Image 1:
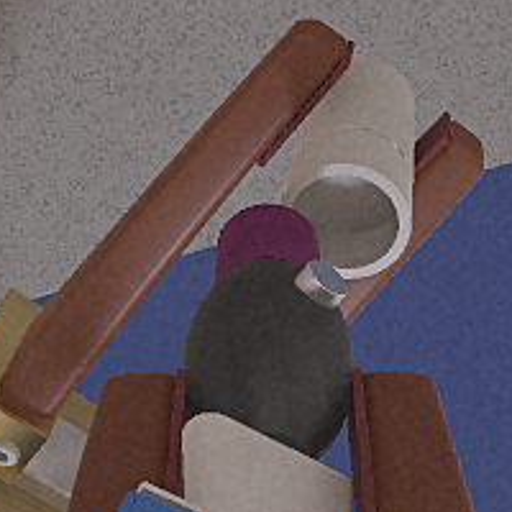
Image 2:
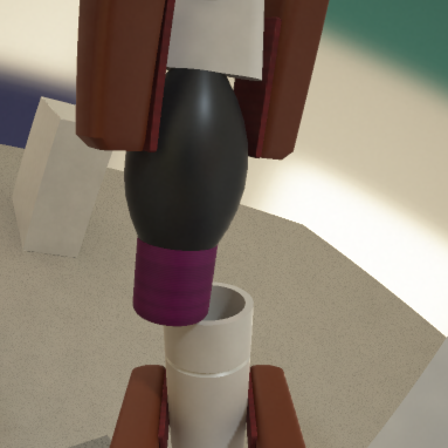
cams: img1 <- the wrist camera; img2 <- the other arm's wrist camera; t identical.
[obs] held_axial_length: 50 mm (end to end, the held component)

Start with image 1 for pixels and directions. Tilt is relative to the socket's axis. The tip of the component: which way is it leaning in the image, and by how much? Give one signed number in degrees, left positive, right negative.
8°
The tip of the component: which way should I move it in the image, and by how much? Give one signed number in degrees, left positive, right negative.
-8°
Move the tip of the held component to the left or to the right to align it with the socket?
Right
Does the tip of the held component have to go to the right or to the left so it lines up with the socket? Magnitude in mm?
Right, 7.4 mm
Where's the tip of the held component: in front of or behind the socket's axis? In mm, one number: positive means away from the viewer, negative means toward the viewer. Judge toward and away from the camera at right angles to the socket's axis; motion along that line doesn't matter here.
3.3
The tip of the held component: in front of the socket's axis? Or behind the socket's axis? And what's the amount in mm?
Behind, 3.3 mm
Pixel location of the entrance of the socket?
(344, 223)
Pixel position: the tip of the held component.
(267, 244)
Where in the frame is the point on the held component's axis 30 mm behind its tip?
(269, 446)
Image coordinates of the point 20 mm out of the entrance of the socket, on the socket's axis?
(326, 338)
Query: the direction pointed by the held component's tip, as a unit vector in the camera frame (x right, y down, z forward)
[-0.01, -0.60, 0.80]
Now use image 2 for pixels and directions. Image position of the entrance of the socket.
(207, 301)
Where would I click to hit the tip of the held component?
(170, 309)
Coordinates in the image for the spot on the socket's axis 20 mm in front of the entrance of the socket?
(207, 171)
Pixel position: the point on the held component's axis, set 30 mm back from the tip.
(196, 86)
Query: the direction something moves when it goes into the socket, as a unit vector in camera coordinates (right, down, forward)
[0.00, 0.85, 0.53]
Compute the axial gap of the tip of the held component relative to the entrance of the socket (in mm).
2.1 mm
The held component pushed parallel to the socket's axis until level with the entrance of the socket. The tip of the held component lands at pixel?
(170, 322)
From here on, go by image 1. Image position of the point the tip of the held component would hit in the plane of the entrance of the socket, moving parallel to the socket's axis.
(270, 234)
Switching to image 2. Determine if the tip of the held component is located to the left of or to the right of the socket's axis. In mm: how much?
Left, 5.5 mm
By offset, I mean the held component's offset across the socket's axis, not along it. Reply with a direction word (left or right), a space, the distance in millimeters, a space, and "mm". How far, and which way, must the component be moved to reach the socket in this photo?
right 5.5 mm
